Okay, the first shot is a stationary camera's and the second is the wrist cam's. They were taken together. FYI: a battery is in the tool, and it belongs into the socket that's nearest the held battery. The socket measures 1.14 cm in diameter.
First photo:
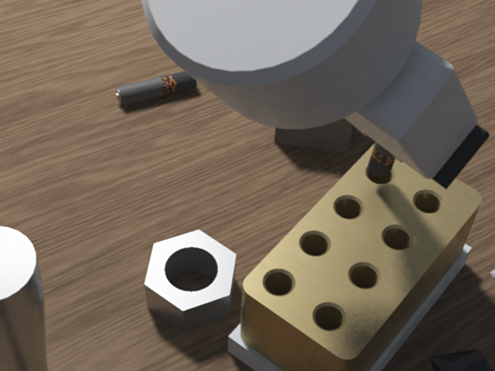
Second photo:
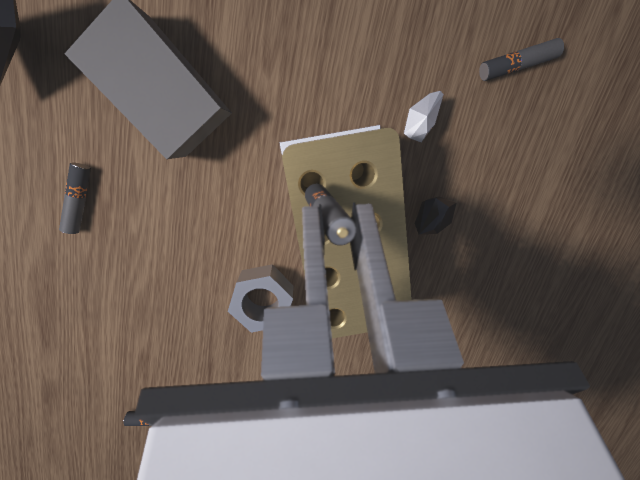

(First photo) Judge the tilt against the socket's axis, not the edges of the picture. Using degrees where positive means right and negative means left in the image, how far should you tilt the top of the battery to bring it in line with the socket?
-3°

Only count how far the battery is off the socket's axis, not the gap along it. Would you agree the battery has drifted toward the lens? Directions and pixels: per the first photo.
Yes

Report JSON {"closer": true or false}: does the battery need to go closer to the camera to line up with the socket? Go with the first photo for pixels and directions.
{"closer": false}

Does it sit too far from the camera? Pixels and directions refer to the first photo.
No.

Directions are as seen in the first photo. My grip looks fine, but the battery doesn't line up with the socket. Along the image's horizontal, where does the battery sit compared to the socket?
To the left of it.

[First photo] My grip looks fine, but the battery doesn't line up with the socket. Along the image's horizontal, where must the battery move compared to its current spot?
To the right of it.

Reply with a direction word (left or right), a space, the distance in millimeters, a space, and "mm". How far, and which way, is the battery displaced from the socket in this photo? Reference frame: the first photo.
left 0.9 mm

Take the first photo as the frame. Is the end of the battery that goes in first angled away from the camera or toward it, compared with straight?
away
